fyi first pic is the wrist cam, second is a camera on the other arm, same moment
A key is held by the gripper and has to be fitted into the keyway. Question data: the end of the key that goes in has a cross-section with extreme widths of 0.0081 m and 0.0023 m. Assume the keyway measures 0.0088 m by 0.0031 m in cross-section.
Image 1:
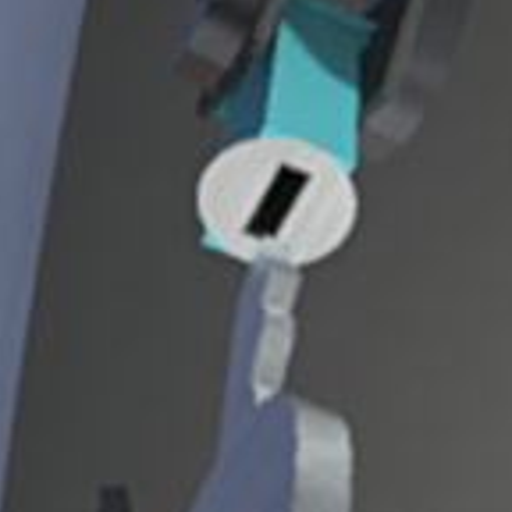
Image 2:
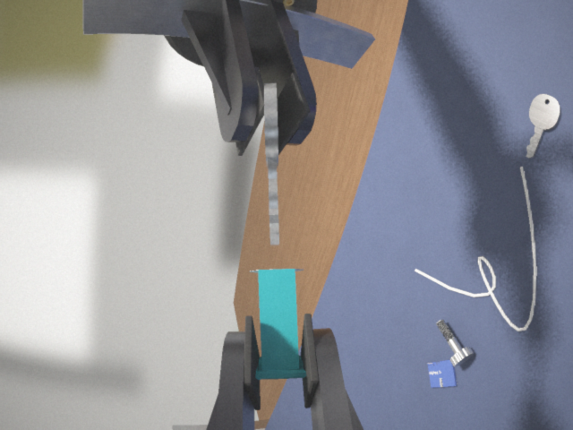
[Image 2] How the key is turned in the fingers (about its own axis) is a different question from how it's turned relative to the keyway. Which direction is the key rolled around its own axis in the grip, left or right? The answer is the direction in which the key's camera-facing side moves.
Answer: left
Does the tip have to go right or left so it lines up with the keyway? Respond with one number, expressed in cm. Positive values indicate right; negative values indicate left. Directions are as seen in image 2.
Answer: 0.02
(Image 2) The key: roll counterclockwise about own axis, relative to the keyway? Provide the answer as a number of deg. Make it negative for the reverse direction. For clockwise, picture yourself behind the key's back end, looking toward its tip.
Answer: 0
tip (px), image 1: [273, 250]
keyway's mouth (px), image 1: [276, 204]
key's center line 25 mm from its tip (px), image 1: [249, 471]
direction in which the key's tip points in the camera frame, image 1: [0.04, -0.49, 0.87]
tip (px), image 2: [274, 245]
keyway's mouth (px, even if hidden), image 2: [276, 271]
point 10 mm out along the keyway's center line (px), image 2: [275, 232]
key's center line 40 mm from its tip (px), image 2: [270, 112]
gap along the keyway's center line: 0.68 cm
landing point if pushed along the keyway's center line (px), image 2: [275, 271]
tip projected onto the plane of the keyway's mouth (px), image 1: [278, 204]
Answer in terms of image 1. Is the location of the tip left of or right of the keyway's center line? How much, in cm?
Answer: right, 0.02 cm
